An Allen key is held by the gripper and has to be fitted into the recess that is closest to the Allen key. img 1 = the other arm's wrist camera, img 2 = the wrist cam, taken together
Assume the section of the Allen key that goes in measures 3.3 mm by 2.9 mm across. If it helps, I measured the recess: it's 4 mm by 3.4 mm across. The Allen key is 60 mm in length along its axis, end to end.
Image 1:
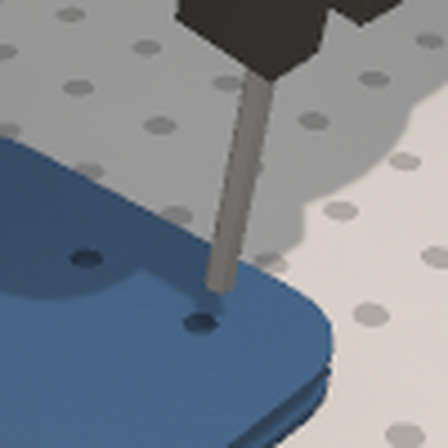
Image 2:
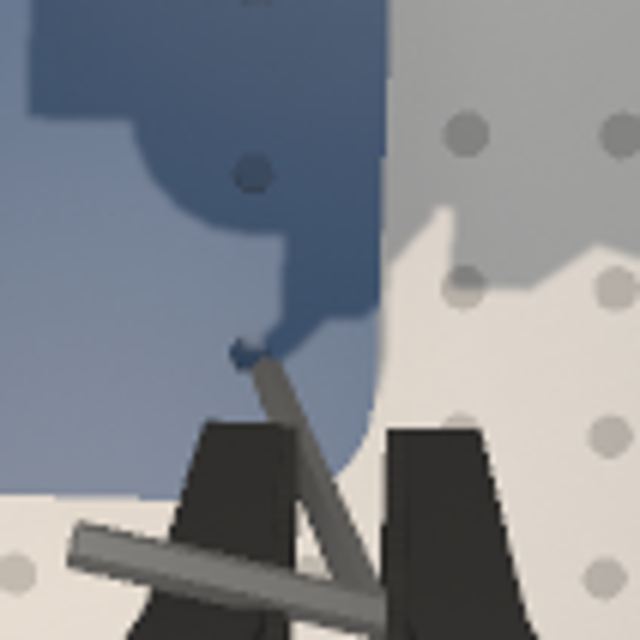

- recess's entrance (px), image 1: (200, 323)
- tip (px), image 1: (218, 286)
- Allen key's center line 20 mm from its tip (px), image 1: (252, 117)
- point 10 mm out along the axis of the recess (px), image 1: (203, 247)
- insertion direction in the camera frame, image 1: [0.03, 0.81, 0.59]
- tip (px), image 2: (267, 373)
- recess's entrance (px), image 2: (249, 354)
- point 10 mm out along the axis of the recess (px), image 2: (243, 380)
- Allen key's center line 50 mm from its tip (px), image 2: (350, 569)
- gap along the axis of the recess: 4.2 mm
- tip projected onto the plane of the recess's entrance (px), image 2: (269, 362)
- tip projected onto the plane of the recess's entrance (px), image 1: (216, 318)

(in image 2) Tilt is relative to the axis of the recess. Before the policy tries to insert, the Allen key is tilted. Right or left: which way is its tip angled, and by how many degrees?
Left, 8.9 degrees

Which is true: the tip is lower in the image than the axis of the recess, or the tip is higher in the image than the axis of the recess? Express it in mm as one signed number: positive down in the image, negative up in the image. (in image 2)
0.8

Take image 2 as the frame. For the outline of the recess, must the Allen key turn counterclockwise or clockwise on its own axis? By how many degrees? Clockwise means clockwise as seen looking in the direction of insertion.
Unclear from this view: probably between 16.0° clockwise and 23.0° counterclockwise. I'd look again from closer, or from another side.

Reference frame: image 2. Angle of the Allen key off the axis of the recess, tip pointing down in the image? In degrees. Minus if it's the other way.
-2.4

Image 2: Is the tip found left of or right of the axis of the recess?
right

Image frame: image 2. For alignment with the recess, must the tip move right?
no

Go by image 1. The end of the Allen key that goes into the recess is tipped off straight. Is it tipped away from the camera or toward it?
toward
